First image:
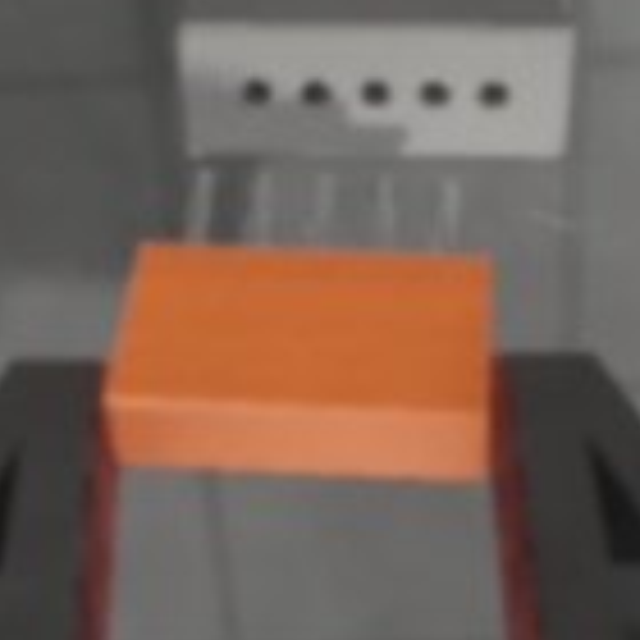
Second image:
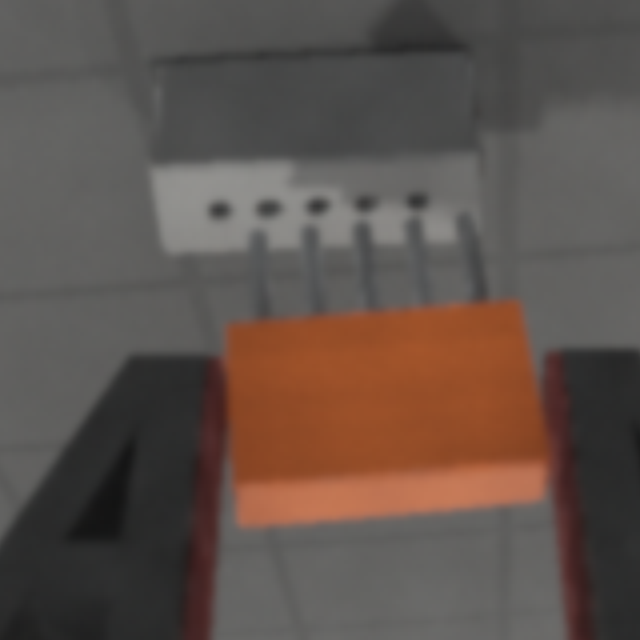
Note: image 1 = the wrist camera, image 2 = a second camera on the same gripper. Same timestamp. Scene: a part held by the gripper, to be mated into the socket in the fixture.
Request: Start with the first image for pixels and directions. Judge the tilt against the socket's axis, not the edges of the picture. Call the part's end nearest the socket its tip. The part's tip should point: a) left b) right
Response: a

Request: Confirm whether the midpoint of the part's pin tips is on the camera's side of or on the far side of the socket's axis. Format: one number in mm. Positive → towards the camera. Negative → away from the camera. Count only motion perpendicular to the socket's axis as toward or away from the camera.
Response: -3.0

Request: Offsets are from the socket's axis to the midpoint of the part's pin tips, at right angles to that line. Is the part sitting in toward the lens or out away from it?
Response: out

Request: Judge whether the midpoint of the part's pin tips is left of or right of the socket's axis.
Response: left
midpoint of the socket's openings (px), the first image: (374, 95)
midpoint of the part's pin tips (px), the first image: (324, 182)
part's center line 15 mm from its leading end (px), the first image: (305, 356)
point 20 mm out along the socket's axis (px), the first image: (376, 317)
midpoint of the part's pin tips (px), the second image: (361, 227)
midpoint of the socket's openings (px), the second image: (319, 207)
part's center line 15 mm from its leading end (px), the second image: (382, 410)
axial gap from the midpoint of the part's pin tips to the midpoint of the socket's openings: 4.7 mm
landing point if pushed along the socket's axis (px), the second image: (358, 177)
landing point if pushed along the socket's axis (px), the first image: (326, 135)

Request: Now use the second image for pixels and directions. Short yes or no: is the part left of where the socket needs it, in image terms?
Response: No

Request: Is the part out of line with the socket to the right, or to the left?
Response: right
